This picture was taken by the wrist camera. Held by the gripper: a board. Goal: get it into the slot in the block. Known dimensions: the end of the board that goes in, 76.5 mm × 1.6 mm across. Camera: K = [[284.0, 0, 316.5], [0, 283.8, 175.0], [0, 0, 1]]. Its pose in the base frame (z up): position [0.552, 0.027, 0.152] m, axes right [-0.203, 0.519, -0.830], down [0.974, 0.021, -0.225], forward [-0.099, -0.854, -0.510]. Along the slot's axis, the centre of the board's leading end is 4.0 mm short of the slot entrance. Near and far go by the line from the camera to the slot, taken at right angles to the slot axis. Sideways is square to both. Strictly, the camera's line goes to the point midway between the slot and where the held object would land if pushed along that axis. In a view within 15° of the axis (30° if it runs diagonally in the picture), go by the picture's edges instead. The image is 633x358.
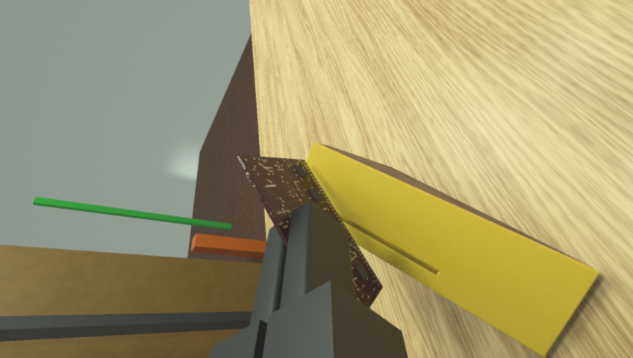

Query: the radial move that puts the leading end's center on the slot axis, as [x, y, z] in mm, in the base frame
[3.9, 9.9, -6.6]
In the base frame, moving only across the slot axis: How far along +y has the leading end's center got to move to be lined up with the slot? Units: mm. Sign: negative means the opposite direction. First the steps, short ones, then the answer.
Move down in the image ≈ 9.7 mm, along [0.83, 0.38, -0.40]
Move farther from the camera ≈ -8.0 mm, along [0.52, -0.78, 0.35]
y: 9.7 × 0.38 + -8.0 × -0.78 = 9.9 mm
Answer: 9.9
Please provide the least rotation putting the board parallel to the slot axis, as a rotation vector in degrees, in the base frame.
[3, -1, 0]
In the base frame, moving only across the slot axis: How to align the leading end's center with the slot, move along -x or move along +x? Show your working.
Move down in the image ≈ 9.7 mm, along [0.83, 0.38, -0.40]
Move farther from the camera ≈ -8.0 mm, along [0.52, -0.78, 0.35]
x: 9.7 × 0.83 + -8.0 × 0.52 = 3.9 mm
Answer: +x
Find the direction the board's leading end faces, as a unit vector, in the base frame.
[-0.19, -0.54, -0.82]
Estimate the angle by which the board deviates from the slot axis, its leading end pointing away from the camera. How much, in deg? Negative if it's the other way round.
2
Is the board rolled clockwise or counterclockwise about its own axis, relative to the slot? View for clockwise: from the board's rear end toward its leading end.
Clockwise
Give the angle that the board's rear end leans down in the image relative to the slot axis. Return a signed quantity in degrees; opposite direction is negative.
2
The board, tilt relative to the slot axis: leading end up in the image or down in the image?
Up
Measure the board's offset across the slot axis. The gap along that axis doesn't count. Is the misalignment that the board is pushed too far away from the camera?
Yes
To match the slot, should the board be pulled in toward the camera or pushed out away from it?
Pulled in
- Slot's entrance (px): (363, 231)
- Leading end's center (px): (340, 220)
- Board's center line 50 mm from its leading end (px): (289, 241)
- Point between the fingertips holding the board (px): (308, 230)
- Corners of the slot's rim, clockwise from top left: (307, 197), (436, 270), (434, 274), (306, 200)
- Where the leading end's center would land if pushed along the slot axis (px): (343, 219)
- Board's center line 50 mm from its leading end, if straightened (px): (284, 237)
